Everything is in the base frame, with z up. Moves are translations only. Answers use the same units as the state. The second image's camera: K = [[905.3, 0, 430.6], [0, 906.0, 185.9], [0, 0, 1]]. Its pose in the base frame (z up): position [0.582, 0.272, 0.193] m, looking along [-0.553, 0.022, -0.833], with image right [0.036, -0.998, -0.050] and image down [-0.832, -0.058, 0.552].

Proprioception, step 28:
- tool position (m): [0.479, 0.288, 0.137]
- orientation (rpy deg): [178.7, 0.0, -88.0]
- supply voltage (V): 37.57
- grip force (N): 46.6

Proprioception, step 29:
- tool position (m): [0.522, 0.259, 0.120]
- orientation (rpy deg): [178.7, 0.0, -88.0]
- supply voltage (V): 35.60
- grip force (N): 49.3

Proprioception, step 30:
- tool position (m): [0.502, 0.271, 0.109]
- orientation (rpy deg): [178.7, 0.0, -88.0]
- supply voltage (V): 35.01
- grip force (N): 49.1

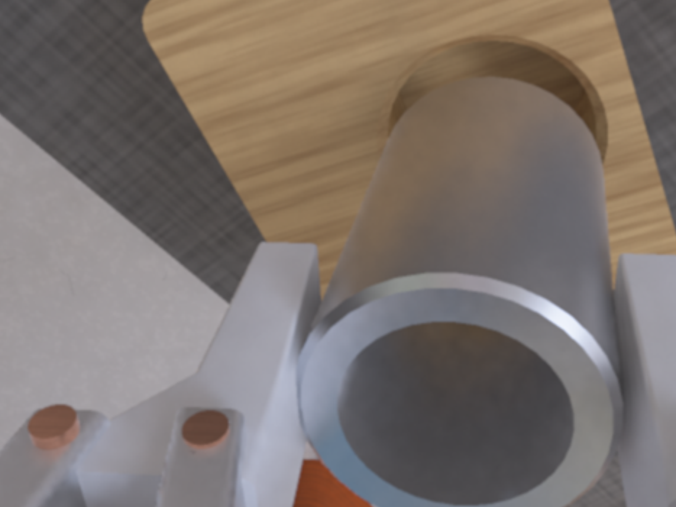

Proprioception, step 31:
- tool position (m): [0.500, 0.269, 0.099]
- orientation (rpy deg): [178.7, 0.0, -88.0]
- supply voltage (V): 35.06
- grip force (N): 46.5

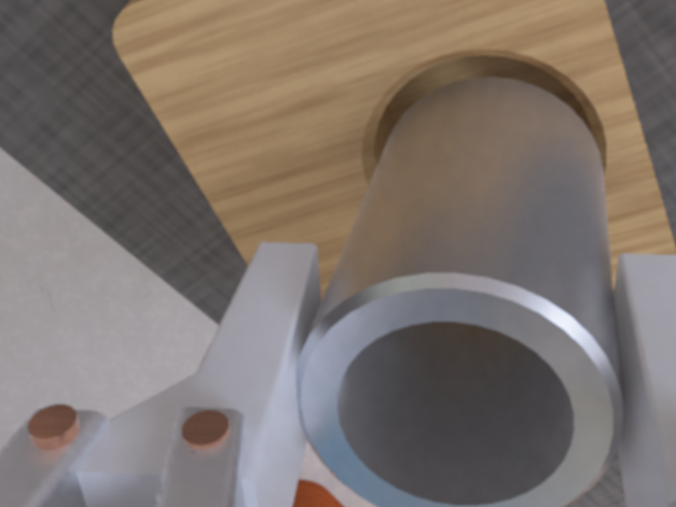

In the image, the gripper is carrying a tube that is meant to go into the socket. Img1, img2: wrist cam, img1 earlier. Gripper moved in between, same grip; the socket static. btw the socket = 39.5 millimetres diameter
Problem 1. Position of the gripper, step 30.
[0.502, 0.271, 0.109]
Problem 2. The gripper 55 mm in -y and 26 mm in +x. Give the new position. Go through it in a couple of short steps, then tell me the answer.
Now at [0.500, 0.269, 0.099]
Move by [0.026, -0.055, 0.000]
x: 0.500 + 0.026 = 0.526
y: 0.269 - 0.055 = 0.214
z: 0.099 + 0.000 = 0.099
Answer: [0.526, 0.214, 0.099]
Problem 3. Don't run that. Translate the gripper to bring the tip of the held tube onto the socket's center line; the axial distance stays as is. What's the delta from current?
[0.001, 0.001, 0.000]
